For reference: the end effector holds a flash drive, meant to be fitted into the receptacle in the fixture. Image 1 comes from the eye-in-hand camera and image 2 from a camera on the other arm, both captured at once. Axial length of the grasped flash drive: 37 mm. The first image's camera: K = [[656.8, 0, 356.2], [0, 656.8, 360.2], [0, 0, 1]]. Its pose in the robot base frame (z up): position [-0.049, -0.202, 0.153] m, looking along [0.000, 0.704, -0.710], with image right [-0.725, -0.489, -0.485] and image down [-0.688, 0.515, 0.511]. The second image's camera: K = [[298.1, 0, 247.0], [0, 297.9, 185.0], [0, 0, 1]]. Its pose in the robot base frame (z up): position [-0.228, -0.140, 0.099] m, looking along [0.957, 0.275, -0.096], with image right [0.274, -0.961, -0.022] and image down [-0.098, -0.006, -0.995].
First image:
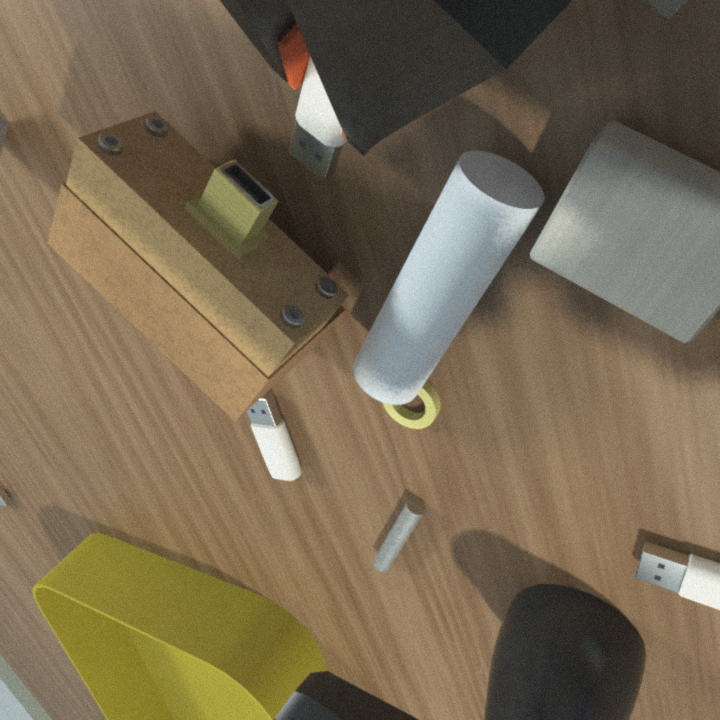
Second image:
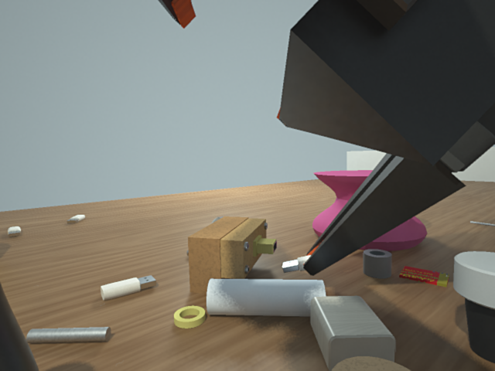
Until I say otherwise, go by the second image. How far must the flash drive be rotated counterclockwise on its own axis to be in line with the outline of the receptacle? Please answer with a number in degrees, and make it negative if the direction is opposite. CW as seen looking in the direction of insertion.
0

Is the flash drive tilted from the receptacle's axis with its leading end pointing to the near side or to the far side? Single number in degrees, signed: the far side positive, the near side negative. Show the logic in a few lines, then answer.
If it were straight, the flash drive would be seen about 81° from end-on
It's seen about 83° from end-on
Its back end leans 83 - 81 = 2° to the far side, so its leading end points to the near side
Answer: -2

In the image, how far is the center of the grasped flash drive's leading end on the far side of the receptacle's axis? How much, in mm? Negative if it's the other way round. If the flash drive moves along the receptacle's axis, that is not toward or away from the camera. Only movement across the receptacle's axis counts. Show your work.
The second image: leading end at [283, 267], receptacle at [275, 246]
The first image: leading end at [311, 163], receptacle at [247, 184]
Let g be the gap along the axis, d the offset away from the second image's camera, and s the offset downward in the second image
s ≈ 15.7 mm
In the second image it looks 7.1 mm out along the axis: 0.98 g + 0.18 d - 0.01 s = 7.1
In the first image it looks 11.5 mm across the axis (right is positive): -0.75 d + 0.66 s = 11.5
Solving: g = 7.7 mm, d = -1.5 mm
Answer: -1.5

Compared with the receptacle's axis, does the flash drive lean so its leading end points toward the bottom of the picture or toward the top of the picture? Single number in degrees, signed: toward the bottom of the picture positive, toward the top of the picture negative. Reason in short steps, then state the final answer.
Leading end at [283, 267]
10 mm back along its center line: [296, 265]
If it were straight, that would be at [296, 268]
The difference has a component of 3.6 px toward the top of the picture
At about 1.35 px/mm, that's 3.6 / 1.35 = 2.7 mm
Its back end leans asin(2.7 / 10) = 16° that way, so its leading end points toward the bottom of the picture
Answer: +16
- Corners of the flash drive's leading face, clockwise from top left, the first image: [287, 153], [299, 145], [334, 173], [323, 181]
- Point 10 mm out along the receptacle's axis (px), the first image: [263, 154]
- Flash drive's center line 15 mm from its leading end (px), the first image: [324, 118]
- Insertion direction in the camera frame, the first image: [-0.49, 0.51, 0.70]
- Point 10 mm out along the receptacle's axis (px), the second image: [287, 247]
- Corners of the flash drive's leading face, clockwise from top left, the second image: [283, 262], [284, 267], [283, 273], [282, 267]
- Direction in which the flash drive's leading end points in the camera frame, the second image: [-0.95, 0.25, 0.18]
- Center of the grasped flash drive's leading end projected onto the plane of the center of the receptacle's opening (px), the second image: [273, 266]
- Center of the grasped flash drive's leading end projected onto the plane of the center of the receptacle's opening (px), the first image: [298, 184]

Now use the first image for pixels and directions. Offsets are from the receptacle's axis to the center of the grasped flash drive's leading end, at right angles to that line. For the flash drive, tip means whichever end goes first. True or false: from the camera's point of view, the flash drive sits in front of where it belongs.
False

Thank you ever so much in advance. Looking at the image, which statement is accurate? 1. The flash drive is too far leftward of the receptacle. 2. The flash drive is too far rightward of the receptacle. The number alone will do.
2

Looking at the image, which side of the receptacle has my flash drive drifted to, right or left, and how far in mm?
Right, 11.0 mm
